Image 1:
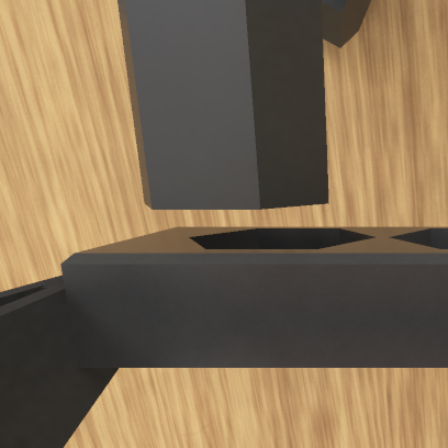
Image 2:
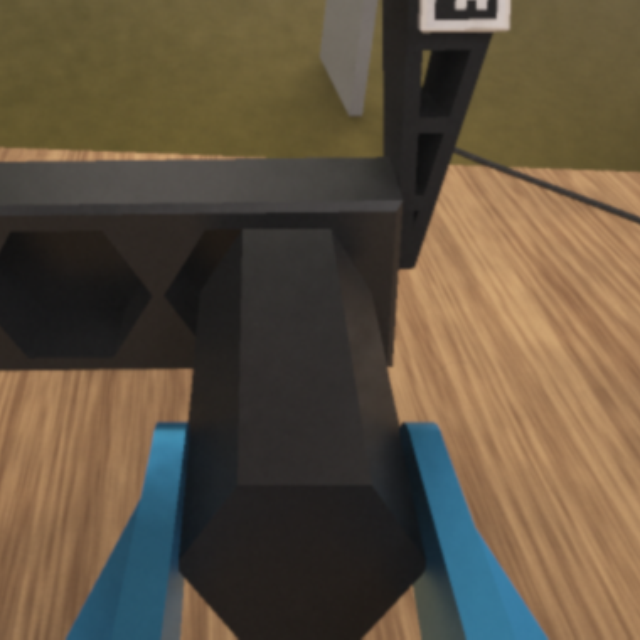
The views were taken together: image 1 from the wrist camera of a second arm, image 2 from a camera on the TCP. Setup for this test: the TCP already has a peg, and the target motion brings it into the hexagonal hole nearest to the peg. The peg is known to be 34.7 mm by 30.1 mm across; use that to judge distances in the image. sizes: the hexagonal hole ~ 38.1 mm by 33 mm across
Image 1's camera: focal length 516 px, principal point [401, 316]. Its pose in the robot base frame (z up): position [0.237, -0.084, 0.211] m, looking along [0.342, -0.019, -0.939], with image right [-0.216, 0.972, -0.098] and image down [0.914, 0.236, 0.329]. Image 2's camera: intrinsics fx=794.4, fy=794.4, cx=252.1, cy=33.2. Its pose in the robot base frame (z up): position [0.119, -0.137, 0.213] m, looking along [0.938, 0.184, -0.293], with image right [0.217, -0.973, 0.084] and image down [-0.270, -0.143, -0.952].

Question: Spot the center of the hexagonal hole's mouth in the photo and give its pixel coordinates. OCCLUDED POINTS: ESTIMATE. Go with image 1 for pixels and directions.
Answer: [282, 237]
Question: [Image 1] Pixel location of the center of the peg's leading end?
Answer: [236, 203]
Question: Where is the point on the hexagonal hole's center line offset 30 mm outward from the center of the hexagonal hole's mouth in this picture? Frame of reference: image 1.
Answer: [272, 75]
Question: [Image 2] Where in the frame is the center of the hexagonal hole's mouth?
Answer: [252, 294]
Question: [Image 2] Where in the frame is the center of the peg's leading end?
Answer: [285, 291]
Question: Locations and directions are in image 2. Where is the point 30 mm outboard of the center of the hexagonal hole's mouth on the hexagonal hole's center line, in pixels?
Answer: [252, 405]
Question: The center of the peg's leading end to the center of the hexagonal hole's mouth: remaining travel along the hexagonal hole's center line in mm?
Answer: 7.1 mm
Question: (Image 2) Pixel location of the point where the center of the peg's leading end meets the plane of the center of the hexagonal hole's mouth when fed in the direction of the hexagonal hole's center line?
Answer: [284, 270]
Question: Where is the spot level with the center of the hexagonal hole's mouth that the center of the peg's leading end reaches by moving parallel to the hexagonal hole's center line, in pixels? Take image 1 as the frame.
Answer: [239, 241]
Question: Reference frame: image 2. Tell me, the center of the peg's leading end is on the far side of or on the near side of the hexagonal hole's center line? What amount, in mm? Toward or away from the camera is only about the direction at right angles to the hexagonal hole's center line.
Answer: near side, 6.1 mm
